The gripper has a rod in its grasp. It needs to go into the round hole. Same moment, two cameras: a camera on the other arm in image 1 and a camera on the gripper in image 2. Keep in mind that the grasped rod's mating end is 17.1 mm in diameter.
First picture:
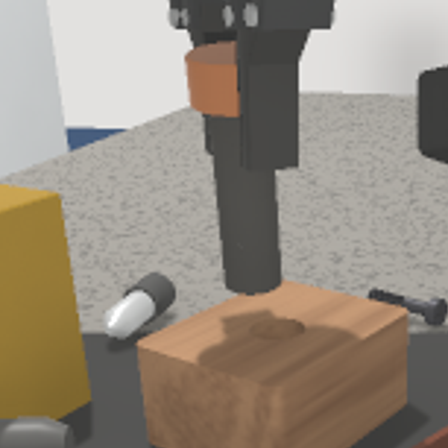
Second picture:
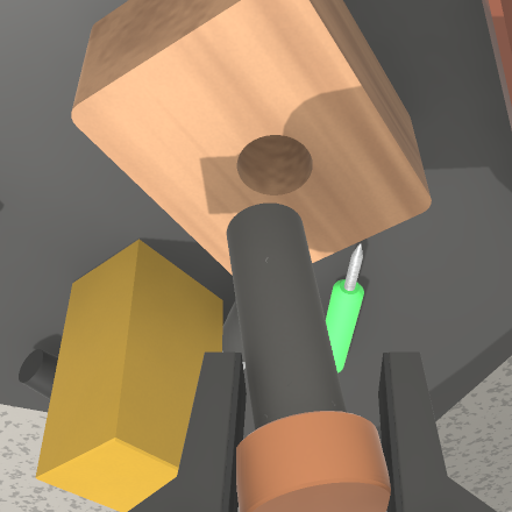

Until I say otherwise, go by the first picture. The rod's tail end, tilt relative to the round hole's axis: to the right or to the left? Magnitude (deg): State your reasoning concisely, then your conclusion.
Leading end at [253, 281]
50 mm back along its center line: [240, 114]
If it were straight, that would be at [242, 109]
The difference has a component of 2.4 px to the left
At about 3.71 px/mm, that's 2.4 / 3.71 = 0.6 mm
Its tail end leans asin(0.6 / 50) = 1° that way, so its leading end points to the right
So: left, 1°
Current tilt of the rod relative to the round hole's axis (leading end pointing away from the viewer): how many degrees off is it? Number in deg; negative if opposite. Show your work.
If it were straight, the rod would be seen about 70° from end-on
It's seen about 64° from end-on
Its tail end leans 70 - 64 = 6° toward the viewer, so its leading end points away from the viewer
So: +6
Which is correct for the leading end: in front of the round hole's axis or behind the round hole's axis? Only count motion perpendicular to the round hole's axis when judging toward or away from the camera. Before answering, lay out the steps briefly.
The first picture: leading end at [253, 281], round hole at [277, 328]
The second picture: leading end at [265, 231], round hole at [274, 166]
Let g be the gap along the axis, d the offset away from the first picture's camera, and s the offset to the right in the first picture
s ≈ -6.4 mm
In the first picture it looks 14.3 mm out along the axis: 0.92 g + 0.38 d = 14.3
In the second picture it looks -3.0 mm across the axis (right is positive): -0.95 d + 0.33 s = -3.0
Solving: g = 15.2 mm, d = 0.9 mm
So: behind
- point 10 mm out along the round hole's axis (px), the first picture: [275, 297]
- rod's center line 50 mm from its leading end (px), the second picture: [302, 430]
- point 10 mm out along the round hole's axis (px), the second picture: [276, 195]
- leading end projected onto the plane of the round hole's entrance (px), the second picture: [263, 186]
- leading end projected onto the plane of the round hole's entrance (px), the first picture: [256, 328]
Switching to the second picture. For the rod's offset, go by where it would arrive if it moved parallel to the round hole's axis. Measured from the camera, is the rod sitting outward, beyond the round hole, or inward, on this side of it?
Outward
